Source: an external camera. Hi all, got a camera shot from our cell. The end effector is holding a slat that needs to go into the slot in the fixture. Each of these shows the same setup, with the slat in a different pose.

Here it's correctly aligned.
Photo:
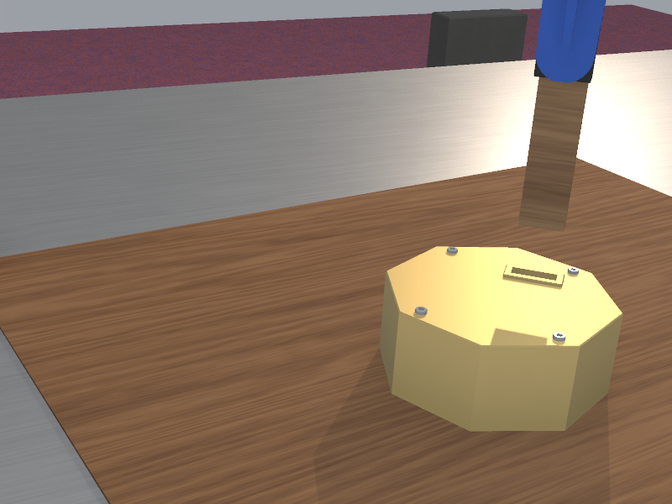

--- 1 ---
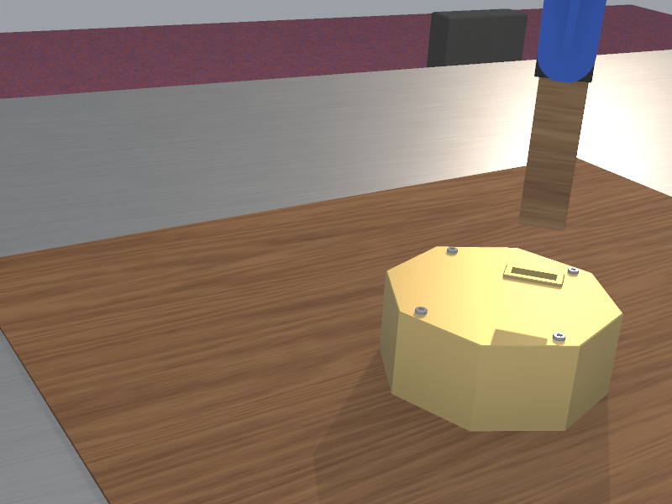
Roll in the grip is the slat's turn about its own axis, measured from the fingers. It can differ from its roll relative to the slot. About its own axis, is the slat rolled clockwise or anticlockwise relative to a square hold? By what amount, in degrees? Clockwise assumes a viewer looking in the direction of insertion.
4° clockwise

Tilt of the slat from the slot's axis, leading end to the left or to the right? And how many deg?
0°

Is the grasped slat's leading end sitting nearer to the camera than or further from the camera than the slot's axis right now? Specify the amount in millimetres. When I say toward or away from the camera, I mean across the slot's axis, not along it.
0.1 mm further

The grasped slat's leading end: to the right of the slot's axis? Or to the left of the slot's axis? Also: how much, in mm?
0.0 mm

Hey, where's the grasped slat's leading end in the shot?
(541, 224)

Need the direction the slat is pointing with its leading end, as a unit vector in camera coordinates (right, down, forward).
[-0.05, 0.91, 0.41]

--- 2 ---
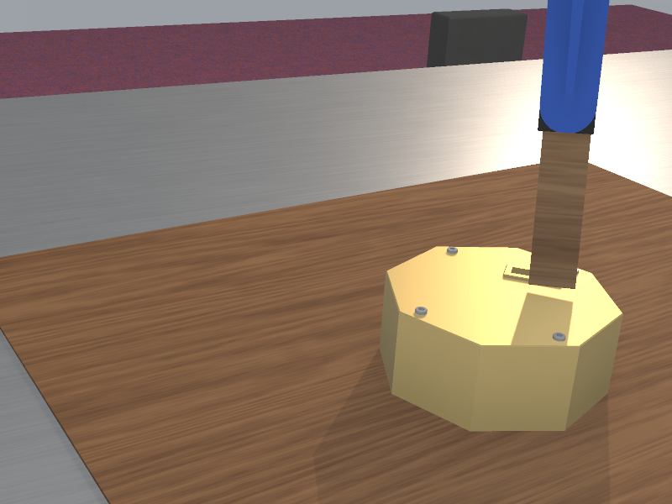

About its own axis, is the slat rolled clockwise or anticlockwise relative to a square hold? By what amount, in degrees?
0°

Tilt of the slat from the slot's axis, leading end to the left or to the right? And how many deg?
3° right

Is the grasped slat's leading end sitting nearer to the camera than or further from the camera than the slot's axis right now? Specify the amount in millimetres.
14.3 mm nearer

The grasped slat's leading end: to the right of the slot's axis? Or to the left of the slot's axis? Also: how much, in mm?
8.0 mm right

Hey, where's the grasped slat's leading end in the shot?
(551, 285)

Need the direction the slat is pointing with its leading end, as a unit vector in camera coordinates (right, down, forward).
[-0.06, 0.99, 0.15]

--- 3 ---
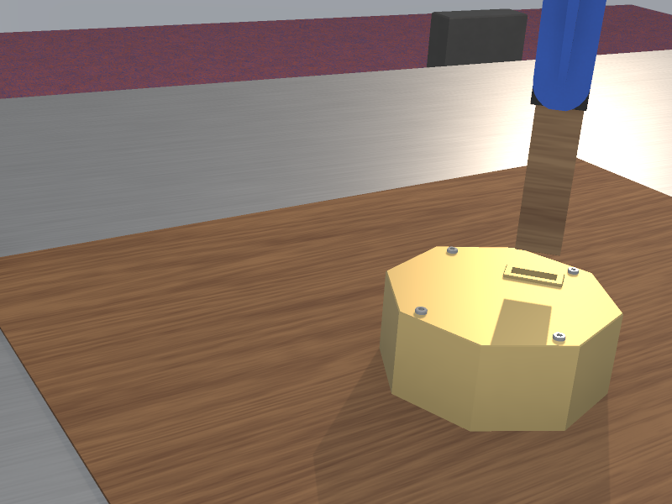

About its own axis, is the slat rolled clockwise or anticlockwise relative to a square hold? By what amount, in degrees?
1° anticlockwise

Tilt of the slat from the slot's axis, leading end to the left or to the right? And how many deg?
0°

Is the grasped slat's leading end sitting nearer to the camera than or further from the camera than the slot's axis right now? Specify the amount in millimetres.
0.0 mm

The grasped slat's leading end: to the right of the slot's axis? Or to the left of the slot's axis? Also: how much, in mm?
0.0 mm

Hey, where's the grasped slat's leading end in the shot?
(537, 249)

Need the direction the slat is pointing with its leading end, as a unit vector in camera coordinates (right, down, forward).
[-0.05, 0.91, 0.40]

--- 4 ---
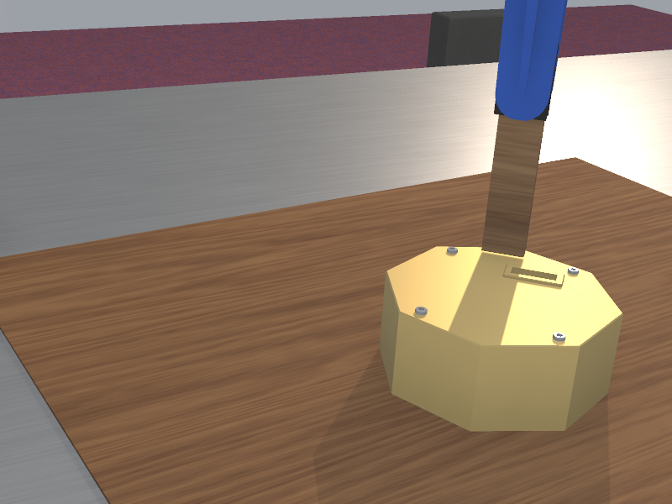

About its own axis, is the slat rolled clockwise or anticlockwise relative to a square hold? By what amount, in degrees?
0°

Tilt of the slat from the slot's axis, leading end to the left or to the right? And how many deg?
0°

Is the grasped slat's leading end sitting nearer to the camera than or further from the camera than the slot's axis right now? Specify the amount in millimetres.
18.9 mm further

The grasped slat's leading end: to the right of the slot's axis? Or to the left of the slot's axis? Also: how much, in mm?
14.7 mm left

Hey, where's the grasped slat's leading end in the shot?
(503, 251)

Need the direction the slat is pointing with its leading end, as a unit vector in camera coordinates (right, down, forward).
[-0.06, 0.92, 0.39]

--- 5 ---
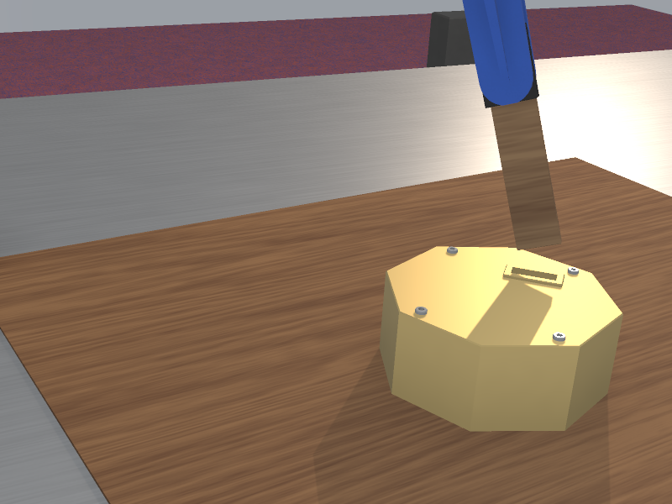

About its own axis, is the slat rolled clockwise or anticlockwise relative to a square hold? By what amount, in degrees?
2° anticlockwise

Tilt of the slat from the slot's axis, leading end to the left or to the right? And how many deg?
18° right

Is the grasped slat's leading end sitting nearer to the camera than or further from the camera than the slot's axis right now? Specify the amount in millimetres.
9.5 mm further

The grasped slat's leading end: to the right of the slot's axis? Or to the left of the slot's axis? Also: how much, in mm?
0.4 mm right

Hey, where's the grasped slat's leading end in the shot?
(539, 245)

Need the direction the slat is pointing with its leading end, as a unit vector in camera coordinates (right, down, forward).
[0.21, 0.96, 0.17]

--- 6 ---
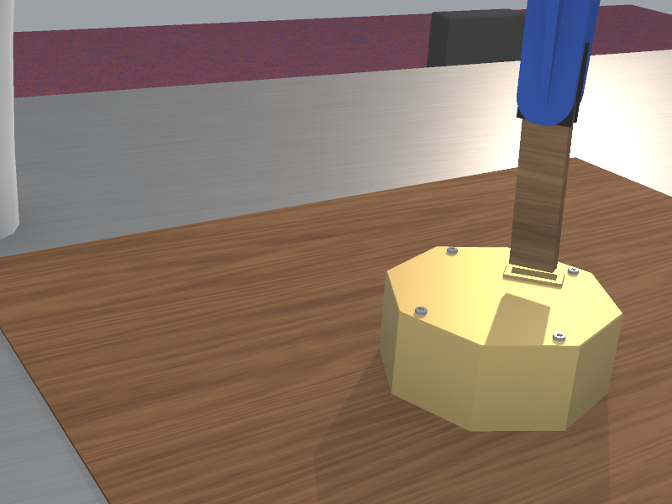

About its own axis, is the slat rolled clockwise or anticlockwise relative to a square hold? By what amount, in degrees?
1° clockwise

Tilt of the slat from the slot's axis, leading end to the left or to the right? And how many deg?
3° right

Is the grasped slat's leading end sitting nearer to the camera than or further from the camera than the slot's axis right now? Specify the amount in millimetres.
7.6 mm nearer

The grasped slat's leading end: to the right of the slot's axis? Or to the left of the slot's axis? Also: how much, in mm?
1.0 mm left

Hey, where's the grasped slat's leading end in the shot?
(532, 266)

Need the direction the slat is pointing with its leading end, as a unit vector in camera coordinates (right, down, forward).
[-0.01, 0.92, 0.40]

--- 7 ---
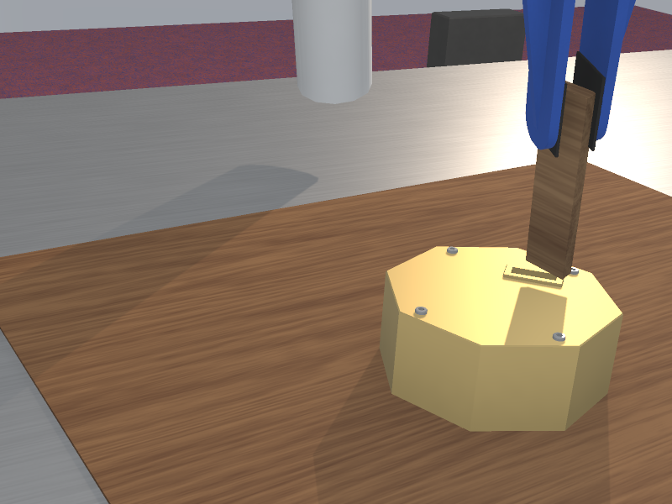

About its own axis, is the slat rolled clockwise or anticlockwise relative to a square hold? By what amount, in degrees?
30° anticlockwise

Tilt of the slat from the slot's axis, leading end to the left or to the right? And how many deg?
2° right

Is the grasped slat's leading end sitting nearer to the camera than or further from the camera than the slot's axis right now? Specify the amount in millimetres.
0.8 mm nearer

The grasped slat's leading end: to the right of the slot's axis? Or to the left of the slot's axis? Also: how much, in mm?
5.3 mm right

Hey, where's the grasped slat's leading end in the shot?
(547, 266)

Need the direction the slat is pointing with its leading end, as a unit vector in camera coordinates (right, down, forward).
[0.04, 0.78, 0.62]
